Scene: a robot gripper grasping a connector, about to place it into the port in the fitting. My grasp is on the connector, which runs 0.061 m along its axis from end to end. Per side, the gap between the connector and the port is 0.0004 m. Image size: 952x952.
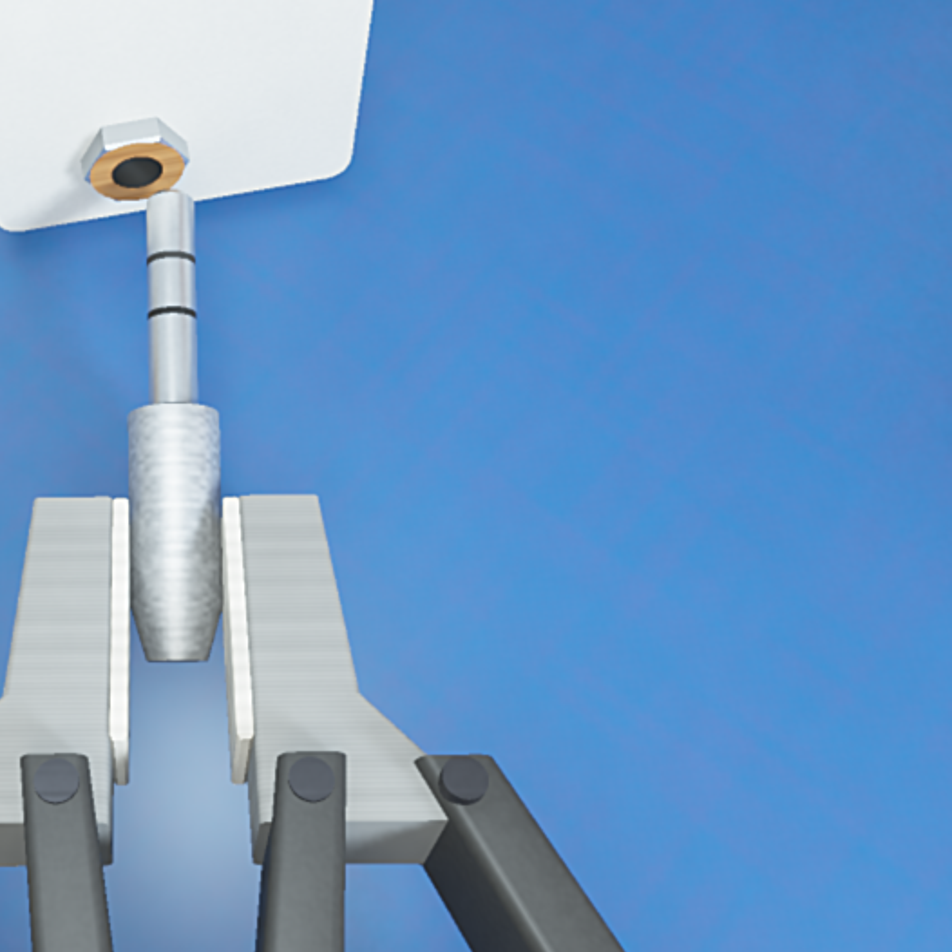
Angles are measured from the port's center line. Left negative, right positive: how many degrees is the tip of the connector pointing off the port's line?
8°

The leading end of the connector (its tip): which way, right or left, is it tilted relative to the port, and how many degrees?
Right, 8°

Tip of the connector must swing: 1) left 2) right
1

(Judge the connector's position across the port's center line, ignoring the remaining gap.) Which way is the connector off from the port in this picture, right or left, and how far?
Right, 4 mm

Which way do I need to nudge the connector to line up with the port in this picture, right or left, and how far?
Left, 4 mm

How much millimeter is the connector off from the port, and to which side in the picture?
4 mm to the right

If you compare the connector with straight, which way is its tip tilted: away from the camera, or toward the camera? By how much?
Toward the camera, 8 degrees
